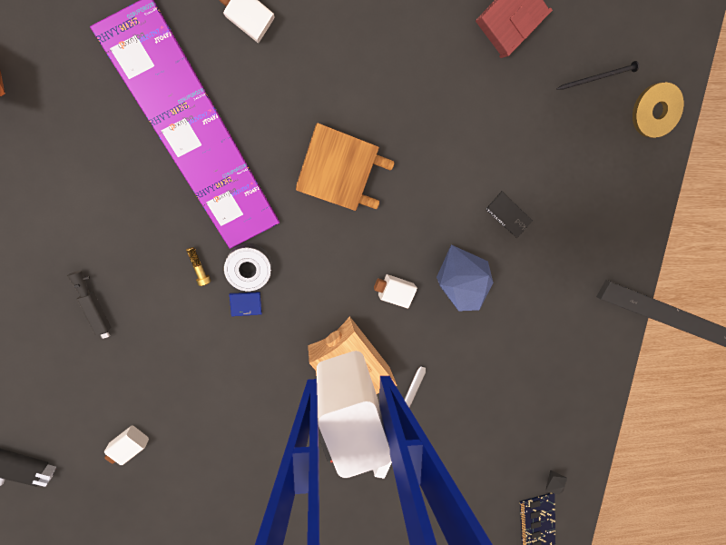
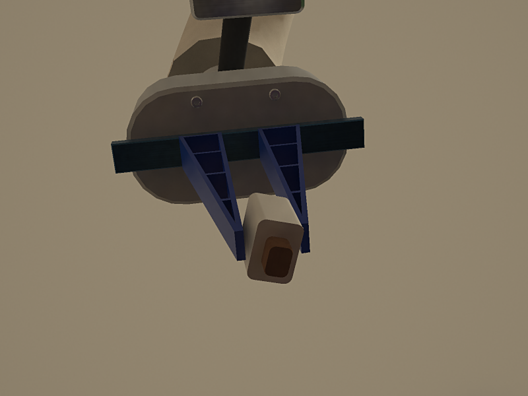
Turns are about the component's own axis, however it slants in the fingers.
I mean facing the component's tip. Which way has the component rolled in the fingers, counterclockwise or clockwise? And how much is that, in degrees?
17 degrees clockwise
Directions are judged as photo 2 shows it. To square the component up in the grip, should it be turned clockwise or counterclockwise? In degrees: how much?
17 degrees counterclockwise
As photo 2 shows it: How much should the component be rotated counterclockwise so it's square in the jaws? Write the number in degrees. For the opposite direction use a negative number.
+17
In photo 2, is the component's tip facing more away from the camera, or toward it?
toward
